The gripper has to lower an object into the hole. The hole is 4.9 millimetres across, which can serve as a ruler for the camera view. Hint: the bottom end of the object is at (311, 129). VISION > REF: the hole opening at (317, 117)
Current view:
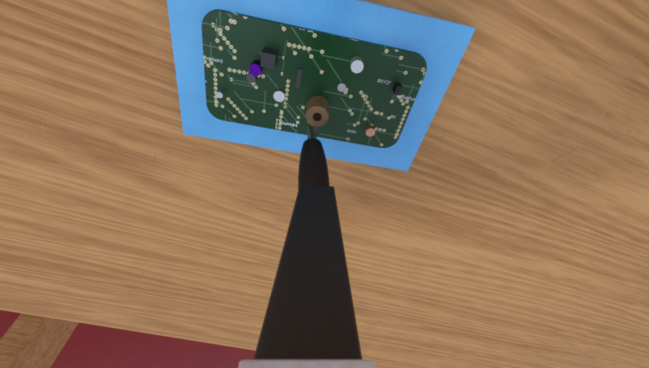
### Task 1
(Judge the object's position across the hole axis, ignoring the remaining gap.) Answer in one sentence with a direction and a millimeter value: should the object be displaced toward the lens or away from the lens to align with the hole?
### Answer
It should be displaced 1.6 mm toward the lens.

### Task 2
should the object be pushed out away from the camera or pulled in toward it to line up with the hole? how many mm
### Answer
pulled in toward the camera, 1.6 mm
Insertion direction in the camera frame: [0.00, -0.65, 0.76]
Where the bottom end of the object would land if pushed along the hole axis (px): (312, 119)
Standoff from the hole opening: 10.5 mm

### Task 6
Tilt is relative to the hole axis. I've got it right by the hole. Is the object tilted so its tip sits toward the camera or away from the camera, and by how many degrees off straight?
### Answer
Tip toward the camera, 8°

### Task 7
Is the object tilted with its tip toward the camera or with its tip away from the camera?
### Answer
It's tilted 8° with its tip toward the camera.
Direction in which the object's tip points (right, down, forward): [-0.05, -0.75, 0.66]
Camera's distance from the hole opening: 16.0 cm

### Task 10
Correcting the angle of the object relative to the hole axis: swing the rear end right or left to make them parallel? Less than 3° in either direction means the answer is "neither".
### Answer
Left
